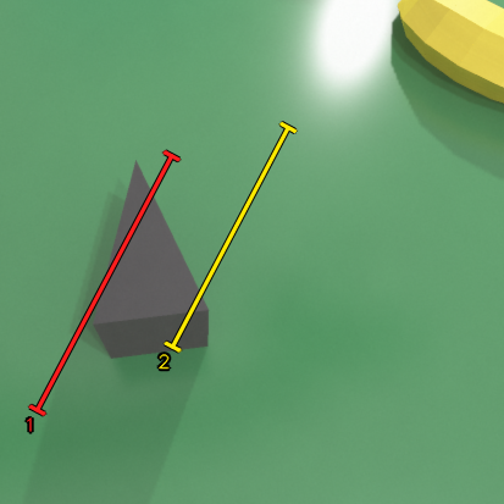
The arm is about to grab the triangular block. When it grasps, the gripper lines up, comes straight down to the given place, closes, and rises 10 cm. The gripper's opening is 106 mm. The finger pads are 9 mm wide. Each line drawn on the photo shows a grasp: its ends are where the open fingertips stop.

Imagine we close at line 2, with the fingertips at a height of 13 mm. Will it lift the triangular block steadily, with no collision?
No
